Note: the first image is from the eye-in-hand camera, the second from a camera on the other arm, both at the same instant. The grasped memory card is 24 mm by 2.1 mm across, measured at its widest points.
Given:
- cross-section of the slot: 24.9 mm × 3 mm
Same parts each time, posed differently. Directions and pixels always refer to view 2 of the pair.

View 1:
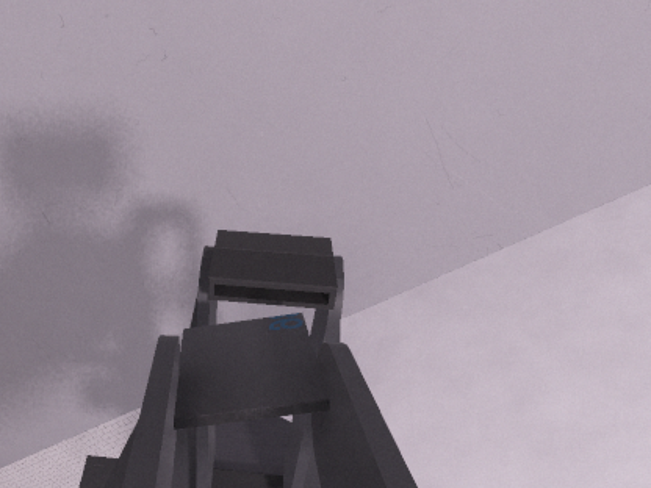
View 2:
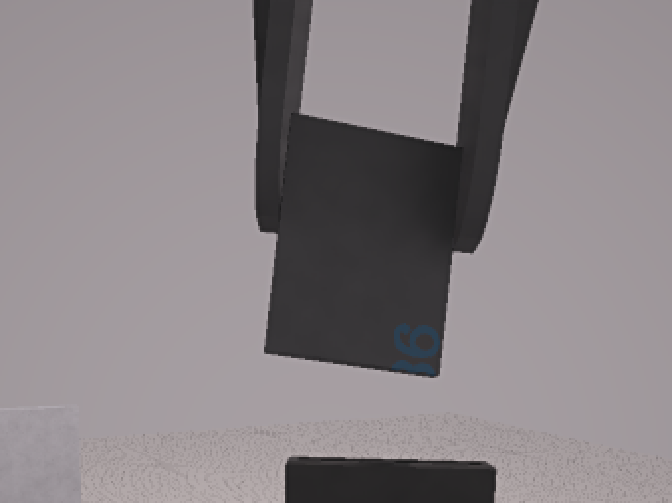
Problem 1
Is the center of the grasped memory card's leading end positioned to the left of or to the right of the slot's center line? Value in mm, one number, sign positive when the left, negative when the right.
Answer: 5.4

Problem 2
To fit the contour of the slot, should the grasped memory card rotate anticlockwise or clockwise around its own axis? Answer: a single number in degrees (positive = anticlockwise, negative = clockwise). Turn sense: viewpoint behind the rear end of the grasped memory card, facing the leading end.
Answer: -12

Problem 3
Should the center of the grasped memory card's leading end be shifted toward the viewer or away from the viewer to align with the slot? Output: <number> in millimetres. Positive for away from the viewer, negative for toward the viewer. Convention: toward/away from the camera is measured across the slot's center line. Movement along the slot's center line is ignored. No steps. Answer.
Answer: -0.1

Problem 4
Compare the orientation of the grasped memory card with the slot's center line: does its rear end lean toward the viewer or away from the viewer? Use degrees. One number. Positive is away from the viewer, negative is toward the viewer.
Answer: 10

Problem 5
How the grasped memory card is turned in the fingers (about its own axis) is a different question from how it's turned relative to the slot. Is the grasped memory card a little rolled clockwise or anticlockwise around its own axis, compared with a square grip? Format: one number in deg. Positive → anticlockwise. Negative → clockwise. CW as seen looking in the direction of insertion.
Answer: 12

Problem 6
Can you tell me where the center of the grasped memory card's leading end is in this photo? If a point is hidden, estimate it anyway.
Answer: (352, 365)

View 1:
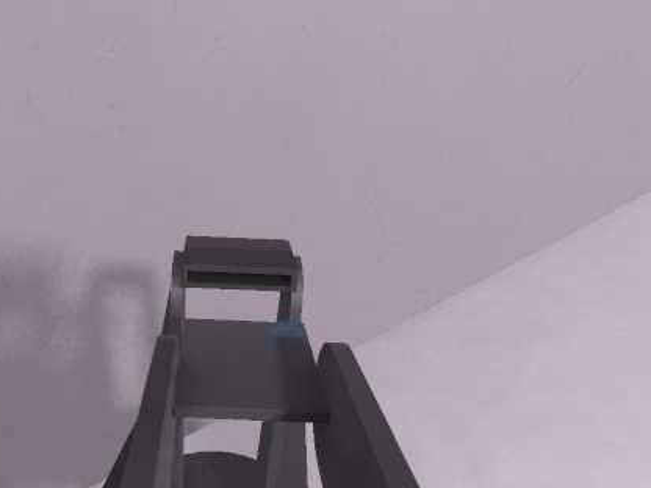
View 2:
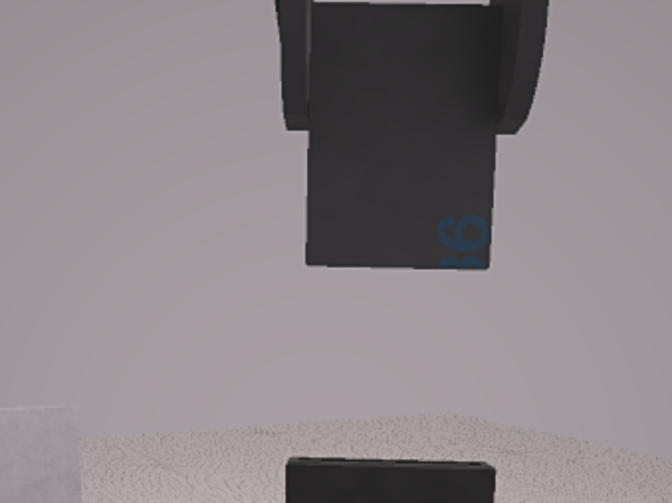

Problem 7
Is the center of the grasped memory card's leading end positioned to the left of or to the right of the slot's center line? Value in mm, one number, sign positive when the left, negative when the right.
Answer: 0.0

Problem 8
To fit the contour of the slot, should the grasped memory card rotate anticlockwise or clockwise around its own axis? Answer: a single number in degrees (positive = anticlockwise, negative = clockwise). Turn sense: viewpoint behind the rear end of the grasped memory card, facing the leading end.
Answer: 0

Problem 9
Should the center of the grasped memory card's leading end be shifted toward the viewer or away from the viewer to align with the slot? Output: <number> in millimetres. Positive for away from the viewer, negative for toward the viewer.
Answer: 0.0

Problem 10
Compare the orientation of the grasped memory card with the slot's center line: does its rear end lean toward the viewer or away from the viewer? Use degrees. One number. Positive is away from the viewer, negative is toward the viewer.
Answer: 0

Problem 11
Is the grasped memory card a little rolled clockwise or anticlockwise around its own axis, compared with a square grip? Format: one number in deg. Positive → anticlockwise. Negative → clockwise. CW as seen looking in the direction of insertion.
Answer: 0

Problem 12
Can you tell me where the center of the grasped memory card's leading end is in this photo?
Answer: (396, 267)

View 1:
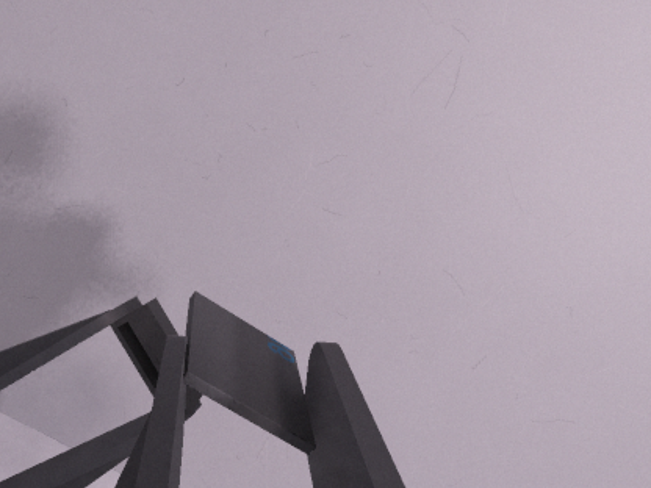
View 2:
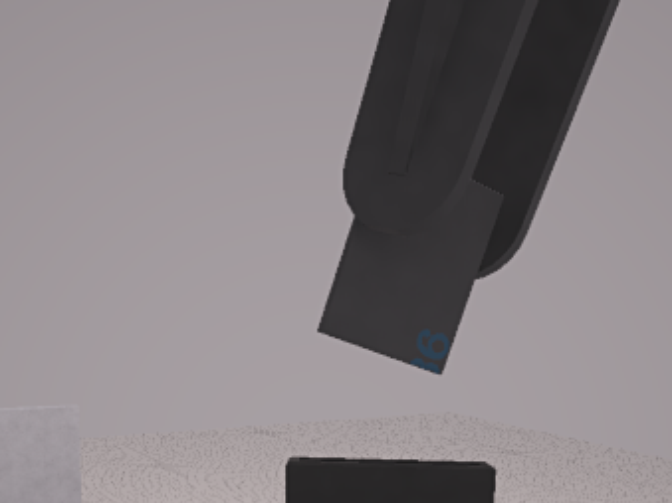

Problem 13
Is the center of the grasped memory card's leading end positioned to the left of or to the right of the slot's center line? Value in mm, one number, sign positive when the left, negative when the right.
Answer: 1.8

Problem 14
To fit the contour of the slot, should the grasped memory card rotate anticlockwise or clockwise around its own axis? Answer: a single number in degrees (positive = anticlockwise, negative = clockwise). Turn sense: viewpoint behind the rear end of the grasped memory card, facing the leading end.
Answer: -24

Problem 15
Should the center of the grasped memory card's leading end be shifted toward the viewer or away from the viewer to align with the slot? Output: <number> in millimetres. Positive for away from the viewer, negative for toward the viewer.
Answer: -27.8

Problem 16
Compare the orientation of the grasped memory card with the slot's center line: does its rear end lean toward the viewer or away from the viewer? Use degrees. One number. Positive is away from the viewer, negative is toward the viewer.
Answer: 2

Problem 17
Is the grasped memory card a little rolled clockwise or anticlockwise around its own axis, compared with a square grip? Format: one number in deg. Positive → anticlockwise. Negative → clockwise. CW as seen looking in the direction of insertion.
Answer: -31

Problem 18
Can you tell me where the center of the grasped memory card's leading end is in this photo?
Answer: (381, 354)

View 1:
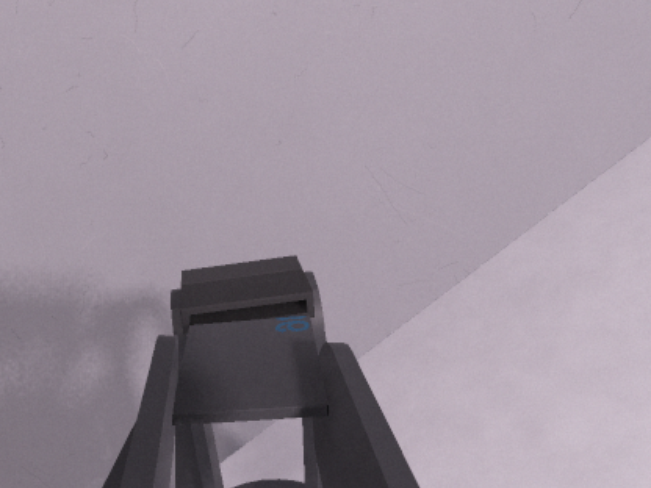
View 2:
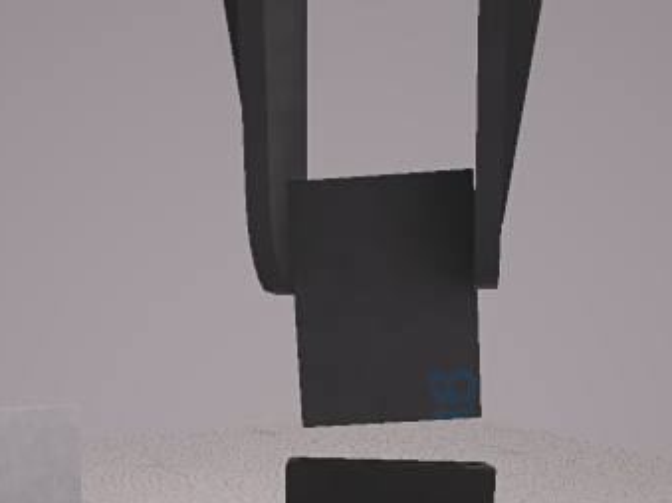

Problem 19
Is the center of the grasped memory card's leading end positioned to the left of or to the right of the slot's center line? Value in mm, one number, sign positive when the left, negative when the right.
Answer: 0.0

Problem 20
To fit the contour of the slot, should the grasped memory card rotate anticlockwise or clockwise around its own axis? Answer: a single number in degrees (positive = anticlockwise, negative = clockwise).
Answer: 1

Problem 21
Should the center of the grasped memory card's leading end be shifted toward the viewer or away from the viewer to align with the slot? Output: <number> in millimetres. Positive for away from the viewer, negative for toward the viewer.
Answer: 0.0

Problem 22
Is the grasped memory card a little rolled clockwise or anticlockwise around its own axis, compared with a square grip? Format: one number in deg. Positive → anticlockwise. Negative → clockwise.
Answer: 9

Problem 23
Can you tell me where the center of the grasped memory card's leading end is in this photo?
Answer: (391, 422)

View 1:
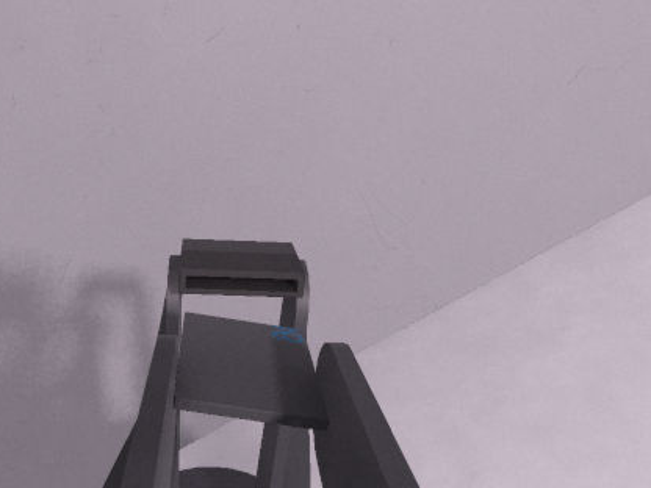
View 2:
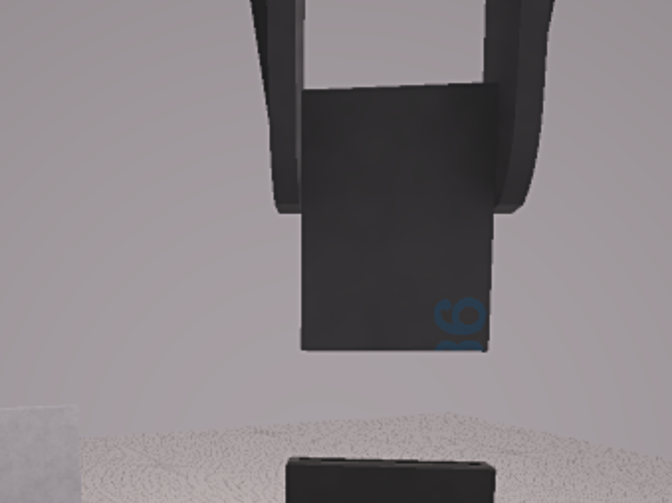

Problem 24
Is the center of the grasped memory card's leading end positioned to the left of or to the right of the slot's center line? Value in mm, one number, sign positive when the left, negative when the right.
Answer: 0.0

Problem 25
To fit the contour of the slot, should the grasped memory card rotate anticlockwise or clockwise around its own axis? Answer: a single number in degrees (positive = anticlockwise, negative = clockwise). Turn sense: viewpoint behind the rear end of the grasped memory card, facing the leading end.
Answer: 7

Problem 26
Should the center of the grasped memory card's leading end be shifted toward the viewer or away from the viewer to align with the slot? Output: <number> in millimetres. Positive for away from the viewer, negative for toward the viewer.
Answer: 3.3

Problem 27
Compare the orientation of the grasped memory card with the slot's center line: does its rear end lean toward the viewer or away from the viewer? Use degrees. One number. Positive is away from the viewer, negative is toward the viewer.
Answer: -1

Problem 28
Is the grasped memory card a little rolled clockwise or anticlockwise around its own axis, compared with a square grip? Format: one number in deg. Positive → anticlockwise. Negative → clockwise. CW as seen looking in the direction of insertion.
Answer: -7

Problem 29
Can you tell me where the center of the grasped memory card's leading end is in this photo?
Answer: (393, 351)
